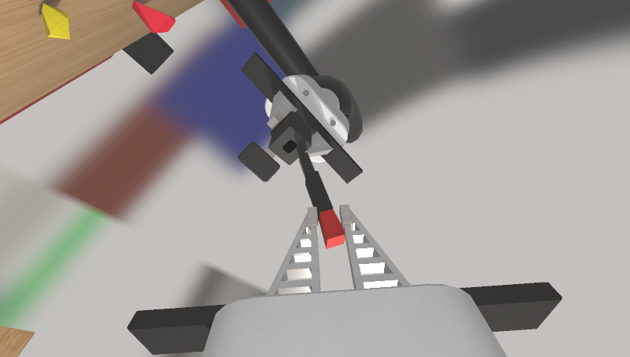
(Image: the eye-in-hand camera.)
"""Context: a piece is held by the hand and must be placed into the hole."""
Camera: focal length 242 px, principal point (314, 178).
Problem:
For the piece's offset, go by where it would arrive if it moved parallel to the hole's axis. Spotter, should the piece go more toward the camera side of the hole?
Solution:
Yes

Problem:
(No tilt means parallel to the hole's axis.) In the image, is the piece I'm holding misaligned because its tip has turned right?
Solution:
No

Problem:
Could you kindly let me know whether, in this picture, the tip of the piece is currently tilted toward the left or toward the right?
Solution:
The tip is tilted toward the left.

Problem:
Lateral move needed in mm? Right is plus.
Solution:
-9 mm

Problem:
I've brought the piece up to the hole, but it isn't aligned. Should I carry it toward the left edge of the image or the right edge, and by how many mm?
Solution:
The left edge, 9 mm

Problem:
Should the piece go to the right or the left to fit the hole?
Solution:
It should go to the left.

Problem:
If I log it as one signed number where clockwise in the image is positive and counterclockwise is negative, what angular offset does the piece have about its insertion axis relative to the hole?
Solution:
-48°

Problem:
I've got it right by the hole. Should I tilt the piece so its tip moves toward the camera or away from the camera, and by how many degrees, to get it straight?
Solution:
Tip away from the camera, 16°

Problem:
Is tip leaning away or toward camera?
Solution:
toward
